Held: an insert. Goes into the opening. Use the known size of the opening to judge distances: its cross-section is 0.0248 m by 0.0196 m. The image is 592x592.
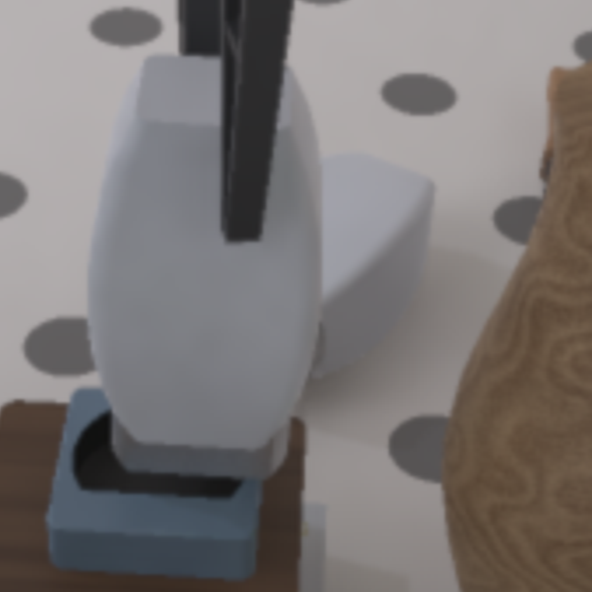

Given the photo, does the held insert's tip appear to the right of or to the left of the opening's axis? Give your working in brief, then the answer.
Lower end at [199, 443], opening at [160, 458]
Gap along the axis ≈ 3.2 mm
Pushed straight in, it lands at [199, 459]
Its miss has a component of 39.4 px to the right
Scale that way ≈ 7.18 px/mm
Offset = 39.4 / 7.18 = 5.5 mm
Answer: Right

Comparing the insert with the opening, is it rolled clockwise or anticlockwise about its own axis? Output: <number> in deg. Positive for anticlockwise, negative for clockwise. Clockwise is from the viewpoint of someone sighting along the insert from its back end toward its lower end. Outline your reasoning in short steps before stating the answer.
Across its lower end, its midline runs from [116, 437] to [282, 448]
Matched to the opening, that would run from [117, 436] to [282, 449]
So it's rolled about 1° anticlockwise
Answer: 1

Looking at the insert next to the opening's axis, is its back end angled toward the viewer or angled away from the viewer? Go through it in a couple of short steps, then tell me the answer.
Lower end at [199, 443]
50 mm back along its center line: [214, 128]
If it were straight, that would be at [201, 141]
The difference has a component of 13.9 px away from the viewer
At about 4.84 px/mm, that's 13.9 / 4.84 = 2.9 mm
Its back end leans asin(2.9 / 50) = 3° that way, so its lower end points toward the viewer
Answer: Away

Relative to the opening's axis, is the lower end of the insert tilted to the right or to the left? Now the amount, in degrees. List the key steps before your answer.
Lower end at [199, 443]
50 mm back along its center line: [214, 128]
If it were straight, that would be at [201, 141]
The difference has a component of 12.7 px to the right
At about 8.43 px/mm, that's 12.7 / 8.43 = 1.5 mm
Its back end leans asin(1.5 / 50) = 2° that way, so its lower end points to the left
Answer: Left, 2°
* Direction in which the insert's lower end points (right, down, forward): [-0.06, 0.76, 0.65]
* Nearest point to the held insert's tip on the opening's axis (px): [160, 441]
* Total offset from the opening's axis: 5.5 mm
